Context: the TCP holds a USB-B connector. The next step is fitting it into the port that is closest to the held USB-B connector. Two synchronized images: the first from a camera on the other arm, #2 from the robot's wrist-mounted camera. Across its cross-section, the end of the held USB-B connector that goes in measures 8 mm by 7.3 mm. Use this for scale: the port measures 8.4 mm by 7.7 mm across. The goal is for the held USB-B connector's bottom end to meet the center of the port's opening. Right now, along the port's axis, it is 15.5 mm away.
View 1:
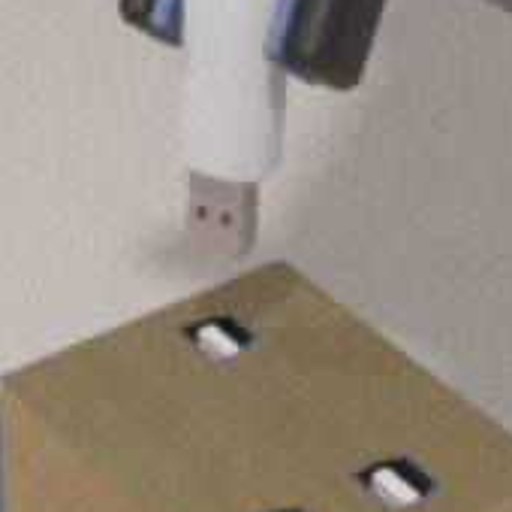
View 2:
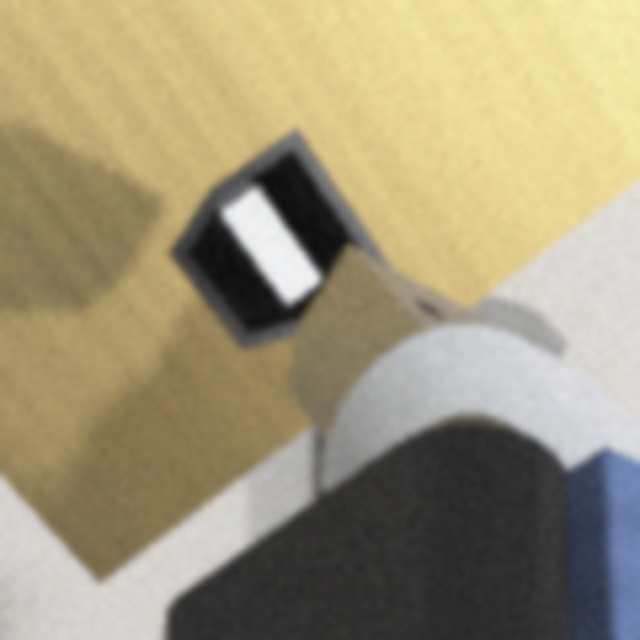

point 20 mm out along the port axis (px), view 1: [225, 213]
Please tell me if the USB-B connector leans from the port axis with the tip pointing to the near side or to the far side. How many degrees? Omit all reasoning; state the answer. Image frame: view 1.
near side, 4 deg
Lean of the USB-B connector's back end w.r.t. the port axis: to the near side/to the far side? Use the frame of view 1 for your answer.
far side
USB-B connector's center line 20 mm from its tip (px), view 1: [232, 105]
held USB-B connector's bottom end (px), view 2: [375, 344]
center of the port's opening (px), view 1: [219, 335]
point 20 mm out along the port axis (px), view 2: [411, 377]
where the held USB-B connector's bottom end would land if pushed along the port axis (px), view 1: [220, 335]
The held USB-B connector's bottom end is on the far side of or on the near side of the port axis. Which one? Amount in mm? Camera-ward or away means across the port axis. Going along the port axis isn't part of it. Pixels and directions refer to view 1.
0 mm
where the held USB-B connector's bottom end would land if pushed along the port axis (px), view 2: [275, 250]
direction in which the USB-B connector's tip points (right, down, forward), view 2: [-0.48, -0.43, 0.77]
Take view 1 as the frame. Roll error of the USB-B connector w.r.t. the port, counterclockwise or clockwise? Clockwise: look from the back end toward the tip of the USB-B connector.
counterclockwise
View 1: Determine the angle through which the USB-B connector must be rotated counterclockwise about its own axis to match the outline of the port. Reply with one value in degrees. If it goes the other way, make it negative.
-25
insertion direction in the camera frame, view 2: [-0.49, -0.37, 0.79]
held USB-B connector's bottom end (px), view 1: [225, 241]
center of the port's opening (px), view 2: [277, 251]
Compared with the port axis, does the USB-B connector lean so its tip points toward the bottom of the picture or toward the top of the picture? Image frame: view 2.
up
